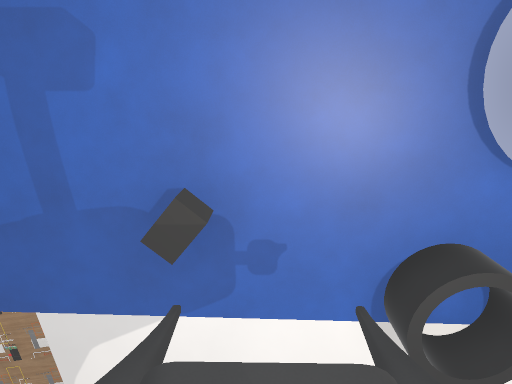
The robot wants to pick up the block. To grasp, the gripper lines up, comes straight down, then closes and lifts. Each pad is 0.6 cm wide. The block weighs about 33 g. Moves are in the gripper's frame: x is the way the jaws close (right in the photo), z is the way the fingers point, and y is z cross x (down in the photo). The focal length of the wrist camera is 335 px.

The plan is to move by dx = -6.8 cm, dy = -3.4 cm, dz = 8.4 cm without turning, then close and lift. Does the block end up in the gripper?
No.

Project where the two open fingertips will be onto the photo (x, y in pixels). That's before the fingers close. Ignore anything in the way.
(114, 201) and (235, 200)

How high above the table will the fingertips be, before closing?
1.8 cm
